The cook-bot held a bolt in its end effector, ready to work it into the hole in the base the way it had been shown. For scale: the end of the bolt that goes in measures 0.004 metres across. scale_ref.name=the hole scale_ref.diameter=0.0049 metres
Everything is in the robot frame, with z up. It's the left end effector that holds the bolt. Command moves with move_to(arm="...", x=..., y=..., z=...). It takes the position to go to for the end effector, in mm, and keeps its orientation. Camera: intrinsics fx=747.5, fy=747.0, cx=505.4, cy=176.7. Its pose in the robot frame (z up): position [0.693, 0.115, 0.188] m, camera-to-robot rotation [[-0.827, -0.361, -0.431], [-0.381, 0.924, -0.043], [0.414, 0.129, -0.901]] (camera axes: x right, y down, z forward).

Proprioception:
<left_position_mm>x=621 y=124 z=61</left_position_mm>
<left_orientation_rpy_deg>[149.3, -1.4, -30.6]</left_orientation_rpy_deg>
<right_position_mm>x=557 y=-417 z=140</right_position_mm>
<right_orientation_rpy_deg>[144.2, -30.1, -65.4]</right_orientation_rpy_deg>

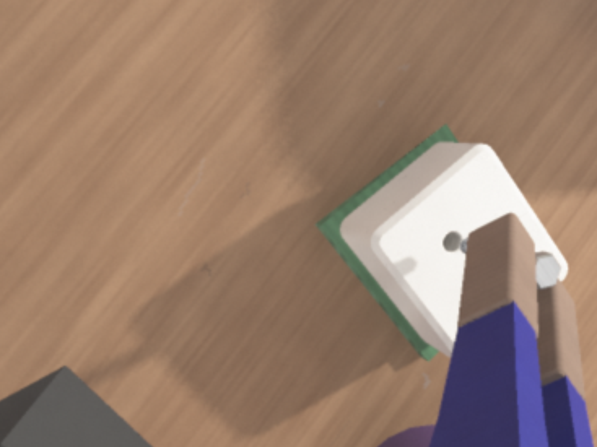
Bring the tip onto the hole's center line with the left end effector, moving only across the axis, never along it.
move_to(arm="left", x=621, y=124, z=61)
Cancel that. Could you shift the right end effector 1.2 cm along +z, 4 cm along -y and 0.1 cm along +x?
move_to(arm="right", x=558, y=-457, z=152)
